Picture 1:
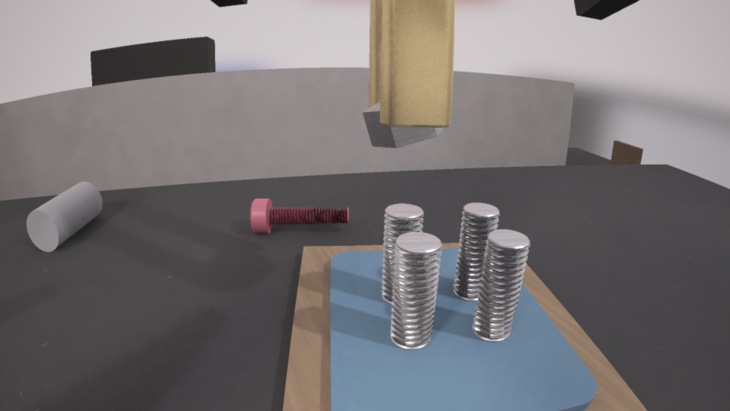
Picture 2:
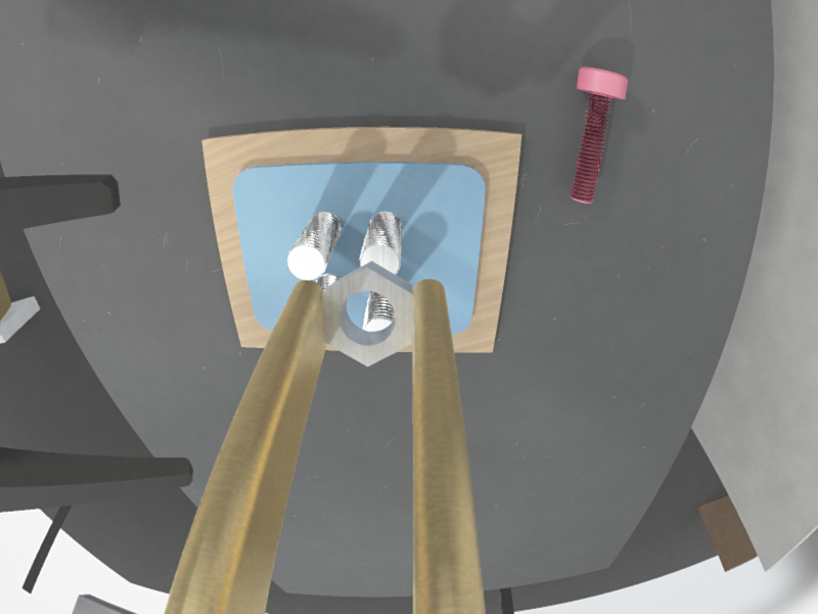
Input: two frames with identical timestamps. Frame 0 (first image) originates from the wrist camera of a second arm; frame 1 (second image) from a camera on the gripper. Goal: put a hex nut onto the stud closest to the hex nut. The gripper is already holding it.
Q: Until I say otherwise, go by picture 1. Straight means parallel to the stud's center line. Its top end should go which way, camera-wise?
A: Away from the camera.

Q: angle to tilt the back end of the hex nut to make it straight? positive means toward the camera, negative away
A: -4°

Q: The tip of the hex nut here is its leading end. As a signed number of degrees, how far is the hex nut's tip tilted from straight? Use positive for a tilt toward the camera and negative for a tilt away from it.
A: -4°

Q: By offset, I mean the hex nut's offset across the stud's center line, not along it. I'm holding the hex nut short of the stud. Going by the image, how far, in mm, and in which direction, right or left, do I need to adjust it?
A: 1.0 mm, left

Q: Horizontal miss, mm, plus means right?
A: 1.0 mm

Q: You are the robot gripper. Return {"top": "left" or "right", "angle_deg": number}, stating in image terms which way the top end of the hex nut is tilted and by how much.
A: {"top": "left", "angle_deg": 17}

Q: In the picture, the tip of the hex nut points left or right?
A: right
